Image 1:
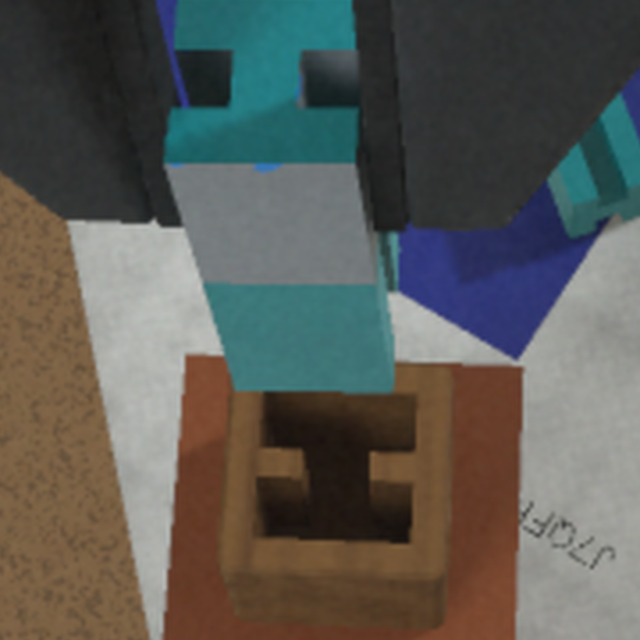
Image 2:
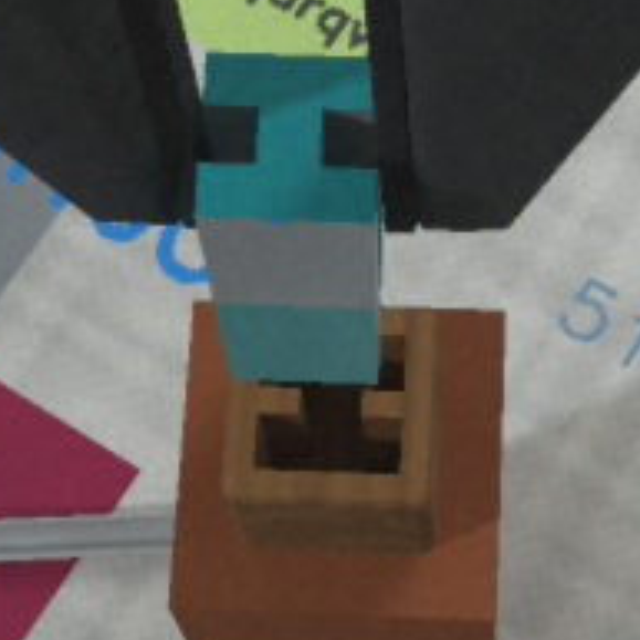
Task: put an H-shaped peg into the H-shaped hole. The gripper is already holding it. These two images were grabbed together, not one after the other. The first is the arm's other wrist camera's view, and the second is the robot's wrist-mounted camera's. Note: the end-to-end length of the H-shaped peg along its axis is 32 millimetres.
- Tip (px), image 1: (318, 318)
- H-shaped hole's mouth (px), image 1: (335, 464)
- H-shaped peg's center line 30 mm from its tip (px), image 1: (269, 99)
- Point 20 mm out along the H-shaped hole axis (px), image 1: (321, 372)
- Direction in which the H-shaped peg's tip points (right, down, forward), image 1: [0.07, 0.42, 0.91]
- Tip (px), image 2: (308, 311)
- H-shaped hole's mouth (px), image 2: (330, 401)
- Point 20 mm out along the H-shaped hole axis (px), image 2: (314, 316)
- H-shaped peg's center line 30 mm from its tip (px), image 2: (290, 152)
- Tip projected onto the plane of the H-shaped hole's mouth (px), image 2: (329, 421)
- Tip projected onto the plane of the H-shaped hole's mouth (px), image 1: (337, 443)

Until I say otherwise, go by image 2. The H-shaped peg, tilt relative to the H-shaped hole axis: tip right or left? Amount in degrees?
Left, 1 deg

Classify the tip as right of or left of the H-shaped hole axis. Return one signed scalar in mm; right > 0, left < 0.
-0.4

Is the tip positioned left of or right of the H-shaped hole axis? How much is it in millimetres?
Left, 0.4 mm

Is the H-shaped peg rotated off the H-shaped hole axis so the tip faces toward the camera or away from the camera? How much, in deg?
Away, 3 deg

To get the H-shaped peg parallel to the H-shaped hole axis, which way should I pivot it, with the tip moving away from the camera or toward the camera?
Toward

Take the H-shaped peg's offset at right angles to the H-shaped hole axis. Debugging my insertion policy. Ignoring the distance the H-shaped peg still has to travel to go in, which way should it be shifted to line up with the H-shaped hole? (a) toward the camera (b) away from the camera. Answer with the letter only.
b

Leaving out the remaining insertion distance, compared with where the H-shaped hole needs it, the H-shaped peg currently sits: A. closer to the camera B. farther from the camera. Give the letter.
A

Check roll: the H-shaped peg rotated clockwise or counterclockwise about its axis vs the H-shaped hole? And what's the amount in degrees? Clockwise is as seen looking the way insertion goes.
Counterclockwise, 1 deg
